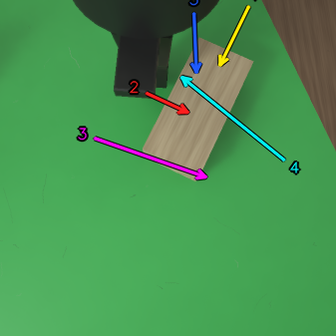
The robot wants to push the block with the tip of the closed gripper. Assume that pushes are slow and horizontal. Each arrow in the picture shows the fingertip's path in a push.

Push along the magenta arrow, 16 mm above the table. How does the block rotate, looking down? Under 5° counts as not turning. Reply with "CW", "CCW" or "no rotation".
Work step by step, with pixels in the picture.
The push goes from (95, 138) to (205, 176).
In the picture, it goes mostly right.
The center of mass is at (197, 111).
The push's line passes below the center of mass.
Pushing right, below the center of mass, turns it counterclockwise.
Answer: CCW
